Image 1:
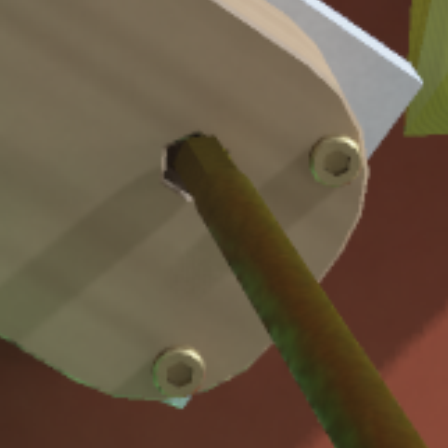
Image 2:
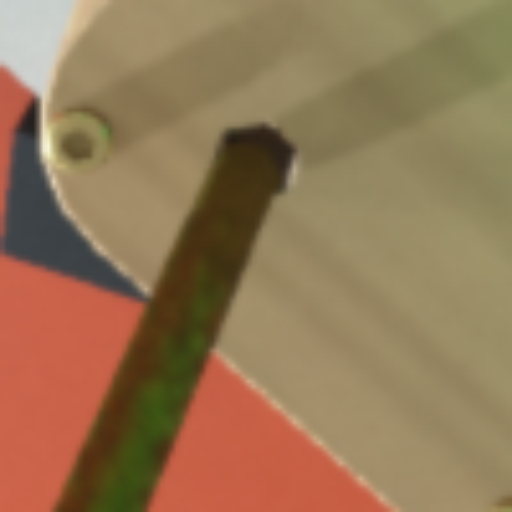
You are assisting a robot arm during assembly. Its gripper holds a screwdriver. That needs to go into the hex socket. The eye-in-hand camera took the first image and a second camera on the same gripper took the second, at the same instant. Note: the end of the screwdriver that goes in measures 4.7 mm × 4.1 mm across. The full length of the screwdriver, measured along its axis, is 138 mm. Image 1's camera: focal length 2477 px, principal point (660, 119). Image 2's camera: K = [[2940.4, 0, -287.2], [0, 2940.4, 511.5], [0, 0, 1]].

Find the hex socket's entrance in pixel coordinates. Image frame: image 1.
(194, 166)
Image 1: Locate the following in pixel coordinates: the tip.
(201, 159)
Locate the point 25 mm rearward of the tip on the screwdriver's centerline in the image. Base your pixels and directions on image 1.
(264, 260)
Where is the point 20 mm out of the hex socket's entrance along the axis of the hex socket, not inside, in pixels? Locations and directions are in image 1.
(218, 245)
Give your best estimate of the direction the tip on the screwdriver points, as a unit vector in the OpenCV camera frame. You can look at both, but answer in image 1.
[-0.35, -0.28, 0.90]
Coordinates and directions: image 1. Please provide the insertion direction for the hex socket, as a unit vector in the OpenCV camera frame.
[-0.27, -0.27, 0.92]
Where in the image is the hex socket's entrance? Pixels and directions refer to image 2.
(256, 160)
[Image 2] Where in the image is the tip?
(246, 170)
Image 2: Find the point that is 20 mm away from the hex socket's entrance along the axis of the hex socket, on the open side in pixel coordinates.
(224, 312)
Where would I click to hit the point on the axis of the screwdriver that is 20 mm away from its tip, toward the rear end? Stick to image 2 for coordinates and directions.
(184, 315)
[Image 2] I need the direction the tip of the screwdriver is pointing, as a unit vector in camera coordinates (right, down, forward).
[0.33, -0.52, 0.79]
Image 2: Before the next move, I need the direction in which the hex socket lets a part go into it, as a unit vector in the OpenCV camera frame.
[0.24, -0.55, 0.80]
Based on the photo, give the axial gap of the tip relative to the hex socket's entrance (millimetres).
0
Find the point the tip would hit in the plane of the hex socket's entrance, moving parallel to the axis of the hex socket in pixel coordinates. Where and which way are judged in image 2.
(246, 168)
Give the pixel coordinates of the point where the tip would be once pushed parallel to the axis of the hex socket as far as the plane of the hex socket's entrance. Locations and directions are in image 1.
(200, 158)
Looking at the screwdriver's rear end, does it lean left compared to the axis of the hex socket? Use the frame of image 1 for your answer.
No
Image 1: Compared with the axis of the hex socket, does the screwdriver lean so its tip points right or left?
Left
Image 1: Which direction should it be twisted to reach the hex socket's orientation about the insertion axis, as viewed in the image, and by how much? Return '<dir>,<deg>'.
counterclockwise,19.9
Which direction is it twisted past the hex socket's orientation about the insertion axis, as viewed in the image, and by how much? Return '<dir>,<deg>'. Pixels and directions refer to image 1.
clockwise,19.9
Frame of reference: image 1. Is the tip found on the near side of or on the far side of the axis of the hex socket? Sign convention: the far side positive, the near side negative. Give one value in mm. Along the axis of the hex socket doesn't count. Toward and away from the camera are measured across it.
0
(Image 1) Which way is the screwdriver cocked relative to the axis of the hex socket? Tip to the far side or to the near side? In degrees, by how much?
1.7 degrees to the near side
